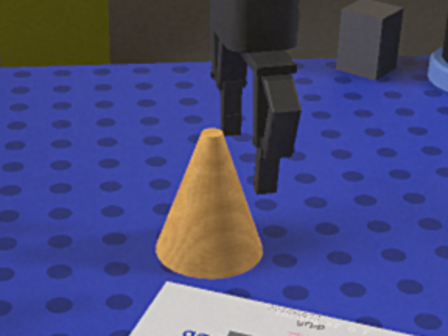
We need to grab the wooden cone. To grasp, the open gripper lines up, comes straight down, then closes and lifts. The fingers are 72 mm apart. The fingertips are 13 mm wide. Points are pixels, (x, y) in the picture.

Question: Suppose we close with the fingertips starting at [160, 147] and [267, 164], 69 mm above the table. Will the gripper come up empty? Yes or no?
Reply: No
